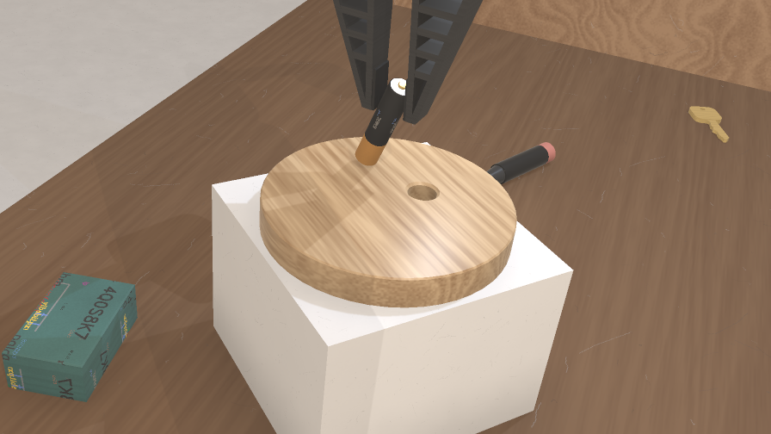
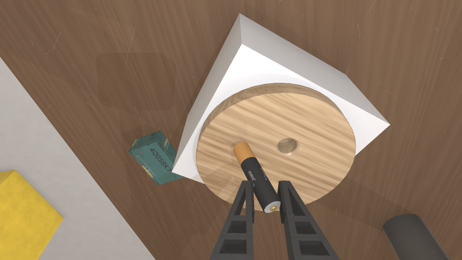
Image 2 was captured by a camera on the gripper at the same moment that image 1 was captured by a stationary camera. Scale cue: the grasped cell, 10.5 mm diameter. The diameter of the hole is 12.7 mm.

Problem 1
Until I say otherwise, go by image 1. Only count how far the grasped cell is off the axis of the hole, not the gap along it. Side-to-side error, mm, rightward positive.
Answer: -25.9 mm
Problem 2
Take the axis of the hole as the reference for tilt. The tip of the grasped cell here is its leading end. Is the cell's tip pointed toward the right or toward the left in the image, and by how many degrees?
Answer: Toward the left, 15°
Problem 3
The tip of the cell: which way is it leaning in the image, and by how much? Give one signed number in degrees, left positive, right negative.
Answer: 15°
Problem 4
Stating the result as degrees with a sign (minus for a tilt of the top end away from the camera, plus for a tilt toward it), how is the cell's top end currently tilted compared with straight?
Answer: +16°
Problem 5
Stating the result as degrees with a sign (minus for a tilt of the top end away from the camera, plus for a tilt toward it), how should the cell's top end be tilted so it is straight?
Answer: -16°
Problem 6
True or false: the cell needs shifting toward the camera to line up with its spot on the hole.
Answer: True
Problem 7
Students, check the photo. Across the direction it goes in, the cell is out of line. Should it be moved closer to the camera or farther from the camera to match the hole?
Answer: Closer
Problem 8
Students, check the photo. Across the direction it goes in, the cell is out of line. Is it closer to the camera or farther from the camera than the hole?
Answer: Farther
